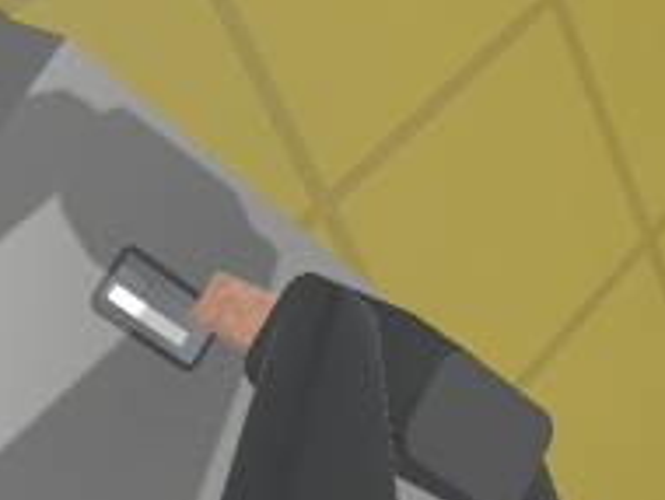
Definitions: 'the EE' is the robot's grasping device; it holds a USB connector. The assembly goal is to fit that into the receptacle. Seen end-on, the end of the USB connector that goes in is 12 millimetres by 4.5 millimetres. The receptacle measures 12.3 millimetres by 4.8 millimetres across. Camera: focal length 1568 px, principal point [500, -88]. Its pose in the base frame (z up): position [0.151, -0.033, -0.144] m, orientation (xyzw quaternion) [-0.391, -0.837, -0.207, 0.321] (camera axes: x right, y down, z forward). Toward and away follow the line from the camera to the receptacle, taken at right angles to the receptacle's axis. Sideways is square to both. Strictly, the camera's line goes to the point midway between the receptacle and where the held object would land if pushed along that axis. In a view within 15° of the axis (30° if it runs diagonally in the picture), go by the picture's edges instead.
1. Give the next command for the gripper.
Tilt the USB connector's tail end 2° away from the camera, pivoting on its tip. Move the USB connector 2 mm down in the image and 4 mm toward the camera. Then slide it straight in.
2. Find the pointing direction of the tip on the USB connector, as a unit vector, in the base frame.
[0.00, 0.04, -1.00]
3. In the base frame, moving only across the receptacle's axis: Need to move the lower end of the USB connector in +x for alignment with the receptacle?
yes
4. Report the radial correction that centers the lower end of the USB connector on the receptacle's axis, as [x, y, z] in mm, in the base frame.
[2.7, -4.2, 0.0]
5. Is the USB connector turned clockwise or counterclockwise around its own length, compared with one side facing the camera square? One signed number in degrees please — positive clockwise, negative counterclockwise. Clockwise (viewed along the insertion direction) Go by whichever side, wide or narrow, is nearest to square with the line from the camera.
7
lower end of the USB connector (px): [248, 323]
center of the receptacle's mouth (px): [160, 309]
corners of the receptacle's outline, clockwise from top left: [129, 251], [220, 317], [189, 365], [95, 301]
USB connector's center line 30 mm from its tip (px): [480, 433]
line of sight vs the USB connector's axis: 38°
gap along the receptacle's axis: 6 mm
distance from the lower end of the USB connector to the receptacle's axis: 5 mm
